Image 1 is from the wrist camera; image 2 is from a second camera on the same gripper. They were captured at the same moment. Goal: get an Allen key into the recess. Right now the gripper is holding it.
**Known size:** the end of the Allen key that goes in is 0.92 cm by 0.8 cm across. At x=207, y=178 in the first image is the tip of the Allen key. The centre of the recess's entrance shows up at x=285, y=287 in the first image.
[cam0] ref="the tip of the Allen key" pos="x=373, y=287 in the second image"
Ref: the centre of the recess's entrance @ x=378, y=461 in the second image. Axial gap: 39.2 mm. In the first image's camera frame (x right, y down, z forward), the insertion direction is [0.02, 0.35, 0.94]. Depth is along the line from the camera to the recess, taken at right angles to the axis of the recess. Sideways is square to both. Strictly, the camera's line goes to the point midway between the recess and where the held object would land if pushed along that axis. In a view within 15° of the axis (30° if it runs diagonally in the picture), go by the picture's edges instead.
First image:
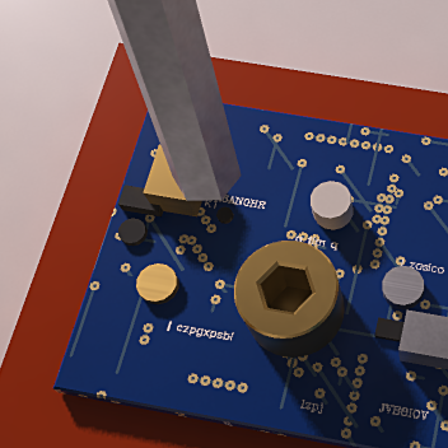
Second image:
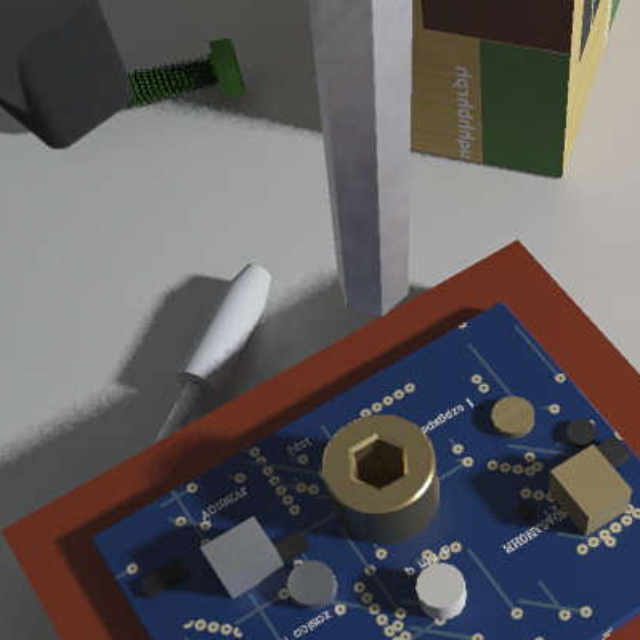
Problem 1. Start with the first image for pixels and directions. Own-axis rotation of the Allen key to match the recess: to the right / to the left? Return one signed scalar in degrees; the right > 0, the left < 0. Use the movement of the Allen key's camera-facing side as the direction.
-12

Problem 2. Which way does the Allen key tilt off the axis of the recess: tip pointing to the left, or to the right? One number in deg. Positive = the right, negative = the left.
-5

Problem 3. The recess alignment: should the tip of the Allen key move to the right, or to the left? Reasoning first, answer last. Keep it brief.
Tip at x=207, y=178, recess at x=285, y=287
Gap along the axis ≈ 39.2 mm
Pushed straight in, it lands at x=259, y=283
Its miss has a component of 22.4 px to the left
Scale that way ≈ 5.74 px/mm
Offset = 22.4 / 5.74 = 3.9 mm
Answer: right

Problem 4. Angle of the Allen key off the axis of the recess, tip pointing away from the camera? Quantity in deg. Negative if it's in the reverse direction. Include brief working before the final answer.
Tip at x=207, y=178
20 mm back along its center line: x=174, y=71
If it were straight, that would be at x=166, y=95
The difference has a component of 20.3 px further from the camera
At about 7.36 px/mm, that's 20.3 / 7.36 = 2.8 mm
Its rear end leans asin(2.8 / 20) = 8° that way, so its tip points nearer to the camera
Answer: -8
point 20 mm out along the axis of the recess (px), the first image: x=266, y=241
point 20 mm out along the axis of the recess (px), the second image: x=362, y=391
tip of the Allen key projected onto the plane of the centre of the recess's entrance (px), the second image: x=402, y=446

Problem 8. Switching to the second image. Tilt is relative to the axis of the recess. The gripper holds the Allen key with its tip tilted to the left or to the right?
The tip is tilted to the left.

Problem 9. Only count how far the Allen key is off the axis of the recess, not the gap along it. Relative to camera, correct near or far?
Near

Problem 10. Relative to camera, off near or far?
Far

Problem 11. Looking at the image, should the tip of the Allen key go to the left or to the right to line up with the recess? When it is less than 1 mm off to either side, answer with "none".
left

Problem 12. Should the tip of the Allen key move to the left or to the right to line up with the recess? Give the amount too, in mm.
left, 4.3 mm
